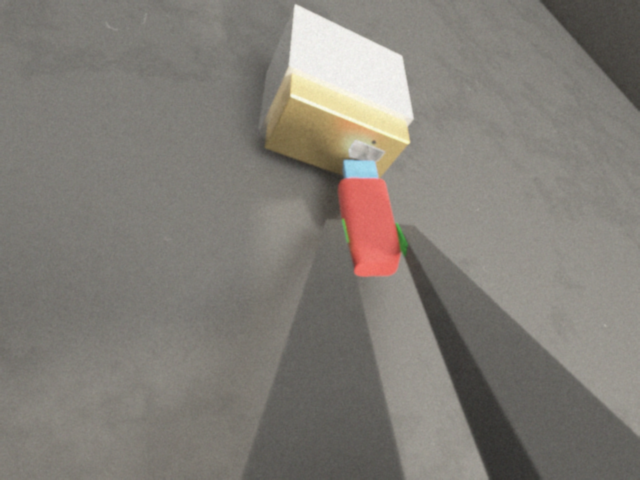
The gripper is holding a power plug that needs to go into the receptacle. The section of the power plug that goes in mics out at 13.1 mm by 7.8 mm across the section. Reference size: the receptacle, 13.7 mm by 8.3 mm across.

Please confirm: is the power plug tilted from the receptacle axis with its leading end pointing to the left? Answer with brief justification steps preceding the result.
Leading end at (357, 167)
50 mm back along its center line: (374, 261)
If it were straight, that would be at (363, 265)
The difference has a component of 11.5 px to the right
At about 2.8 px/mm, that's 11.5 / 2.8 = 4.1 mm
Its back end leans asin(4.1 / 50) = 5° that way, so its leading end points to the left
=> yes
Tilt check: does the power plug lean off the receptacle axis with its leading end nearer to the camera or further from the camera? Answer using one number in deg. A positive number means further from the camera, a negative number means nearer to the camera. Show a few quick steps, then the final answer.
Leading end at (357, 167)
50 mm back along its center line: (374, 261)
If it were straight, that would be at (363, 265)
The difference has a component of 2.4 px nearer to the camera
At about 1.51 px/mm, that's 2.4 / 1.51 = 1.6 mm
Its back end leans asin(1.6 / 50) = 2° that way, so its leading end points further from the camera
=> 2
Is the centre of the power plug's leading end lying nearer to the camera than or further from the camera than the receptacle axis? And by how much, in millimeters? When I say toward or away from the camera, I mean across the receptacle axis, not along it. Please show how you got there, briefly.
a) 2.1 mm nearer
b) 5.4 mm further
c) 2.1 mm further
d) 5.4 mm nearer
Leading end at (357, 167), receptacle at (365, 153)
Gap along the axis ≈ 2.5 mm
Pushed straight in, it lands at (357, 163)
Its miss has a component of 9.3 px further from the camera
Scale that way ≈ 1.73 px/mm
Offset = 9.3 / 1.73 = 5.4 mm
=> b
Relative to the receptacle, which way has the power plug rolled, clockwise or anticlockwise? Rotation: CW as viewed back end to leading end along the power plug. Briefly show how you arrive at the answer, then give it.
Across its leading end, its midline runs from (342, 167) to (372, 167)
Matched to the receptacle, that would run from (344, 163) to (370, 171)
So it's rolled about 20° anticlockwise
=> anticlockwise
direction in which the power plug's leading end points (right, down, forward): [-0.07, -0.78, 0.62]
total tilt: 5°
